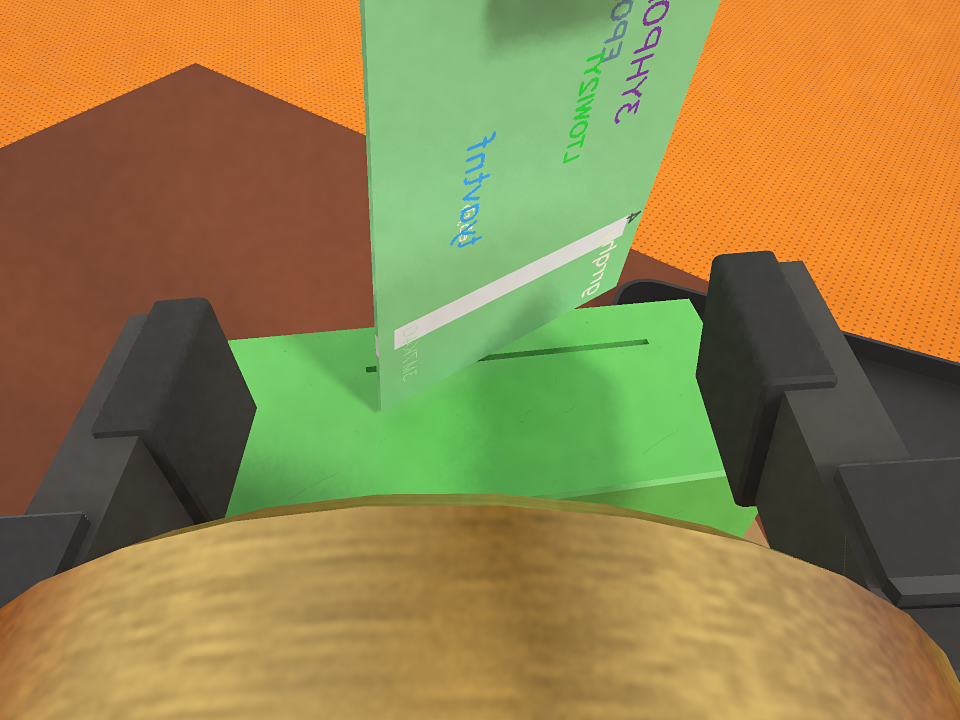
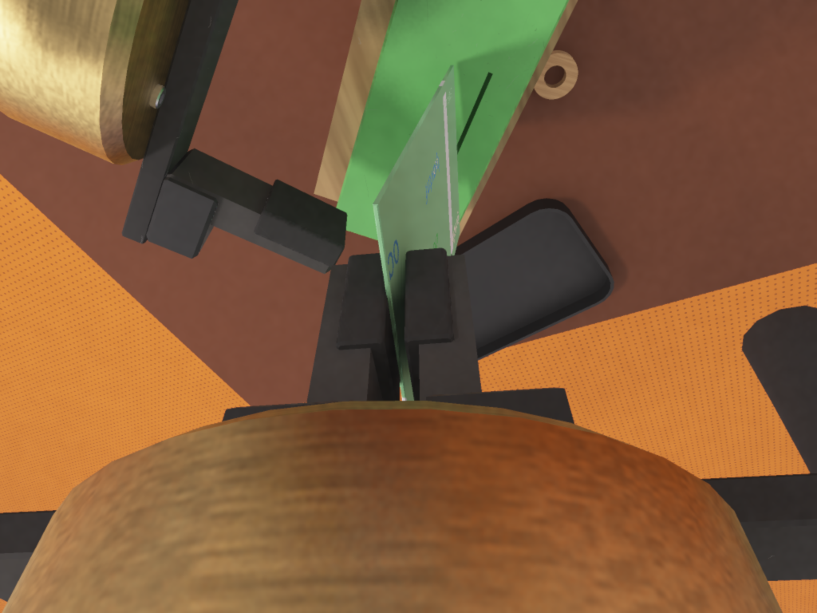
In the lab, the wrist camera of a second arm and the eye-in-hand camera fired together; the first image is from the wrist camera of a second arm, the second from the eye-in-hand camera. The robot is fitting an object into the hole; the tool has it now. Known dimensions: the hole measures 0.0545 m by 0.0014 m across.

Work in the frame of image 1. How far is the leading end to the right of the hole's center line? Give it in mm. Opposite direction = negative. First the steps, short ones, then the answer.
Leading end at (506, 343), hole at (511, 355)
Gap along the axis ≈ 3.4 mm
Pushed straight in, it lands at (504, 356)
Its miss has a component of 7.0 px left
Scale that way ≈ 5.33 px/mm
Offset = 7.0 / 5.33 = 1.3 mm
Answer: -1.3
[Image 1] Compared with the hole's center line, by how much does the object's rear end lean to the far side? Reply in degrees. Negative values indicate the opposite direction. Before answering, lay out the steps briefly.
Leading end at (506, 343)
50 mm back along its center line: (551, 114)
If it were straight, that would be at (539, 84)
The difference has a component of 25.2 px to the near side
At about 3.6 px/mm, that's 25.2 / 3.6 = 7.0 mm
Its rear end leans asin(7.0 / 50) = 8° that way, so its leading end points to the far side
Answer: -8
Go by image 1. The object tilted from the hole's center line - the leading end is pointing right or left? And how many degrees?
2° left
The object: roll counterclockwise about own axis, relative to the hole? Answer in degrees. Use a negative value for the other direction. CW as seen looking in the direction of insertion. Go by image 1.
25
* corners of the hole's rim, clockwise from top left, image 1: (370, 366), (642, 339), (644, 344), (371, 372)
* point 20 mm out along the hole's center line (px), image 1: (523, 273)
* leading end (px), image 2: (455, 157)
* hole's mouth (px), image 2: (454, 156)
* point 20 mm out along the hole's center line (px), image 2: (454, 186)
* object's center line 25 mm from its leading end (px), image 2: (444, 192)
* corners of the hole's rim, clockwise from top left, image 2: (487, 75), (491, 76), (427, 222), (423, 221)
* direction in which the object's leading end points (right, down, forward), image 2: [0.20, -0.61, 0.76]
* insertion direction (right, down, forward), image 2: [0.07, -0.66, 0.74]
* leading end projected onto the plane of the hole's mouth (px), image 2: (455, 152)
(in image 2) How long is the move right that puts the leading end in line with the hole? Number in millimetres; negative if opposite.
-0.5
